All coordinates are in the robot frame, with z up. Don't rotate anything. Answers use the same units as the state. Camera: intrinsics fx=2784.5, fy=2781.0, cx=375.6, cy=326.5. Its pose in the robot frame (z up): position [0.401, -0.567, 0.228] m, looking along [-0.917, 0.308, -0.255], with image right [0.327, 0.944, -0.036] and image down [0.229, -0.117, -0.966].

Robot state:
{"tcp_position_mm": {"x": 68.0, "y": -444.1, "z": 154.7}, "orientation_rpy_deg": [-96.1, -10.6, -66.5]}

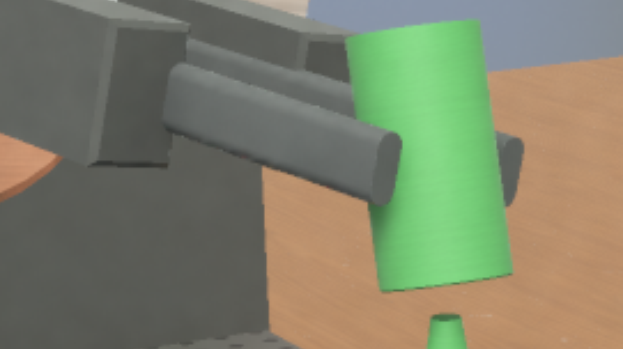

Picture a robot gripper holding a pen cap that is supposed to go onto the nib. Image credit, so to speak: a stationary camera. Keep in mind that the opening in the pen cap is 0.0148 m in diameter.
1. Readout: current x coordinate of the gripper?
68.0 mm
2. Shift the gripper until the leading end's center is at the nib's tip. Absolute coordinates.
{"x": 70.1, "y": -445.1, "z": 150.7}
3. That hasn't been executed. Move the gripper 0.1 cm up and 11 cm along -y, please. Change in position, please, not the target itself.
{"x": 0.0, "y": -110.0, "z": 1.0}
